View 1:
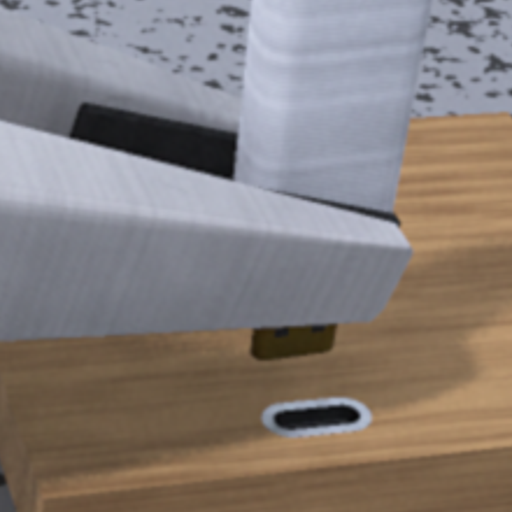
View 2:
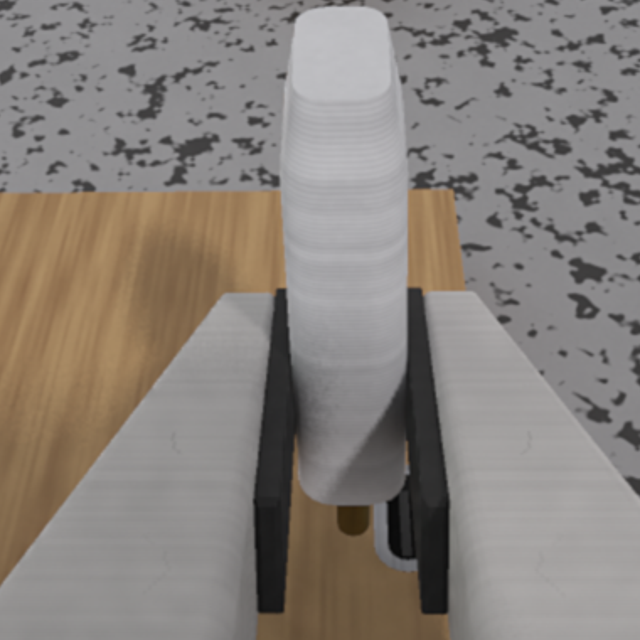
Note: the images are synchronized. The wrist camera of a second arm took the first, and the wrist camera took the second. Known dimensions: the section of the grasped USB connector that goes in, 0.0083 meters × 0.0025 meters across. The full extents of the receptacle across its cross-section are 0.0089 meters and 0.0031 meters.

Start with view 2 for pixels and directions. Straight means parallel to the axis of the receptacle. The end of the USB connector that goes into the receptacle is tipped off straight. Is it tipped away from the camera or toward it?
away
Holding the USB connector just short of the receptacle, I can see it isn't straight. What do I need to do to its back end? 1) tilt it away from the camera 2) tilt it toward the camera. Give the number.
1
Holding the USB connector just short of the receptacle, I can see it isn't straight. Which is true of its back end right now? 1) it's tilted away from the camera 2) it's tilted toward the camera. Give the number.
2
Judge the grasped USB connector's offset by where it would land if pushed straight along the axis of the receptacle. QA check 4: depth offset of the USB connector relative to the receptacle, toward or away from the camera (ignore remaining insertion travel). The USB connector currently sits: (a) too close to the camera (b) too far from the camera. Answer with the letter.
a
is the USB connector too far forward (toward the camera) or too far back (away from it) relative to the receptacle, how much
too far forward, 2 mm
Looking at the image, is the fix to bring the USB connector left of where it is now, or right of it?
The fix is to bring it right.
